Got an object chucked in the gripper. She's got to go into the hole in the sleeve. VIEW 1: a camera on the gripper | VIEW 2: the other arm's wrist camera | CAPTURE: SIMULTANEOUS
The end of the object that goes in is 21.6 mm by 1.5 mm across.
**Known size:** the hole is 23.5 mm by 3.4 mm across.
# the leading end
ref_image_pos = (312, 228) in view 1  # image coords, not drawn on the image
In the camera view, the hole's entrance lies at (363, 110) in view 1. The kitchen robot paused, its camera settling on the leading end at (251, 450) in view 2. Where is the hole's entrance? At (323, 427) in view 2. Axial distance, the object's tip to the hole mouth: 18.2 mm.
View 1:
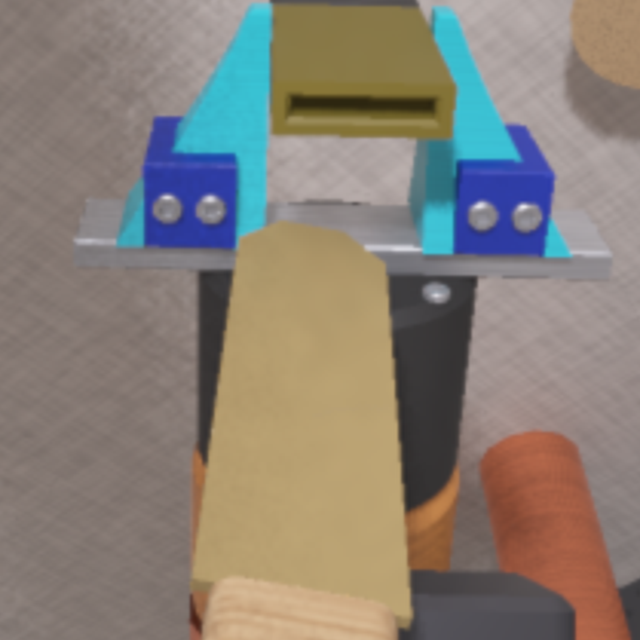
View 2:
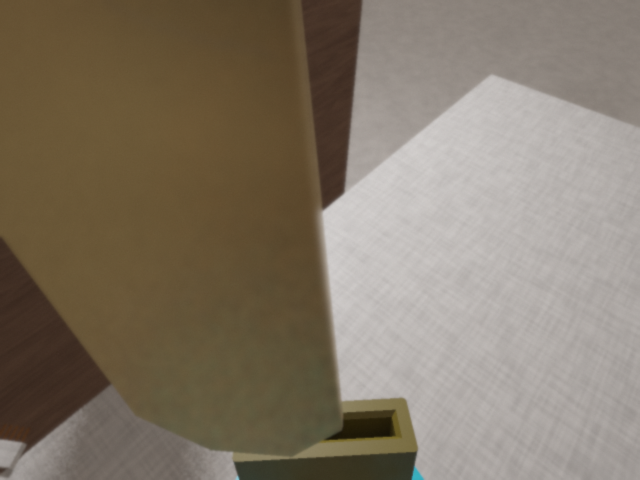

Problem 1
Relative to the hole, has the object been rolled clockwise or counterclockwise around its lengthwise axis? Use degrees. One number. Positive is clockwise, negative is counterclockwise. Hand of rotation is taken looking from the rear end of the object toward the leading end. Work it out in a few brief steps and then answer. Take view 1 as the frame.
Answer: Across its leading end, its midline runs from (281, 222) to (343, 233)
Matched to the hole, that would run from (280, 226) to (344, 229)
So it's rolled about 9° clockwise
Answer: 9
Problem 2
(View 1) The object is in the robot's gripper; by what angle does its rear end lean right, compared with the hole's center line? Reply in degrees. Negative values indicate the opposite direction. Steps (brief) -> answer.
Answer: Leading end at (312, 228)
50 mm back along its center line: (305, 440)
If it were straight, that would be at (331, 419)
The difference has a component of 29.3 px left
At about 8.74 px/mm, that's 29.3 / 8.74 = 3.4 mm
Its rear end leans asin(3.4 / 50) = 4° that way, so its leading end points right
Answer: -4
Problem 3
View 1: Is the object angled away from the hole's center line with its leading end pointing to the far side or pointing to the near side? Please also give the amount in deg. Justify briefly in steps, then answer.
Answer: Leading end at (312, 228)
50 mm back along its center line: (305, 440)
If it were straight, that would be at (331, 419)
The difference has a component of 18.5 px to the far side
At about 7.27 px/mm, that's 18.5 / 7.27 = 2.5 mm
Its rear end leans asin(2.5 / 50) = 3° that way, so its leading end points to the near side
Answer: near side, 3°
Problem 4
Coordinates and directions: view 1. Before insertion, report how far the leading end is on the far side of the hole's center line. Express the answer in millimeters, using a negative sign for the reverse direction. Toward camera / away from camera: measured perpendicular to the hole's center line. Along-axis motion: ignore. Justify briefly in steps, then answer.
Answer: View 1: leading end at (312, 228), hole at (363, 110)
View 2: leading end at (251, 450), hole at (323, 427)
Let g be the gap along the axis, d the offset away from view 1's camera, and s the offset to the right in view 1
s ≈ -10.7 mm
In view 1 it looks 15.5 mm out along the axis: 0.35 g + 0.93 d + 0.07 s = 15.5
In view 2 it looks -1.9 mm out along the axis: 0.49 g - 0.85 d + 0.17 s = -1.9
Solving: g = 18.2 mm, d = 10.6 mm
Answer: 10.6
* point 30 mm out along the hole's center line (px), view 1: (381, 185)
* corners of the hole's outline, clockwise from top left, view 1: (290, 98), (437, 102), (435, 121), (289, 118)
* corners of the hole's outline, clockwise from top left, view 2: (254, 421), (392, 414), (396, 433), (252, 441)
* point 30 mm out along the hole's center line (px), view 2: (316, 294)
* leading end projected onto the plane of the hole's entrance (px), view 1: (307, 180)
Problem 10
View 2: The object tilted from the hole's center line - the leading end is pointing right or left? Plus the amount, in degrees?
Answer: right, 4°
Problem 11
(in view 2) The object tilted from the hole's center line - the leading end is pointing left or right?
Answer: right
